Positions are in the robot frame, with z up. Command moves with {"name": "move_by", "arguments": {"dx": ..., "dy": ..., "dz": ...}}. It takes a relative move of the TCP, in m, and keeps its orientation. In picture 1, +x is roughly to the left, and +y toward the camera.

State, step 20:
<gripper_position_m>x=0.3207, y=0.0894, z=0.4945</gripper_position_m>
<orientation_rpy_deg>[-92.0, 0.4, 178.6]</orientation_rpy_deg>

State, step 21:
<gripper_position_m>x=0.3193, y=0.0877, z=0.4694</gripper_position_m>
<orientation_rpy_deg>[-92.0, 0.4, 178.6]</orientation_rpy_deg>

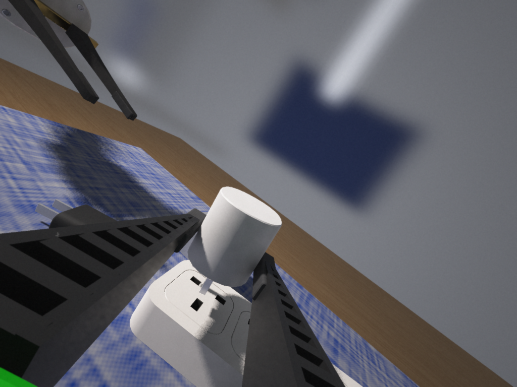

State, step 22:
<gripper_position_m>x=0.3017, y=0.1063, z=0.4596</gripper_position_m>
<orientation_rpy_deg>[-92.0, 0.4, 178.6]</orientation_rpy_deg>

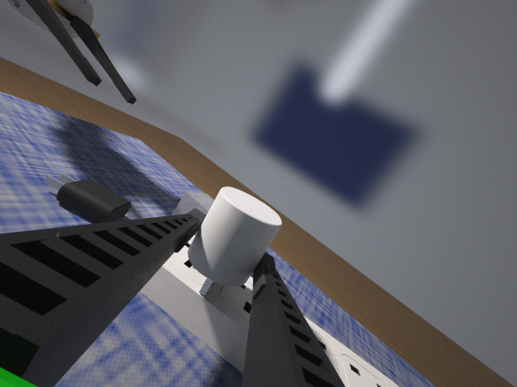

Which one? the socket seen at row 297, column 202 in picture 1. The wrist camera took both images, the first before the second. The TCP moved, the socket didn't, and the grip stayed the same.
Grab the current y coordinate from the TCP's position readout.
0.1063
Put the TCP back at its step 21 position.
{"name": "move_by", "arguments": {"dx": 0.0176, "dy": -0.0186, "dz": 0.0098}}
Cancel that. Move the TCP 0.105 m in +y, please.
{"name": "move_by", "arguments": {"dx": 0.0000, "dy": 0.1050, "dz": 0.0000}}
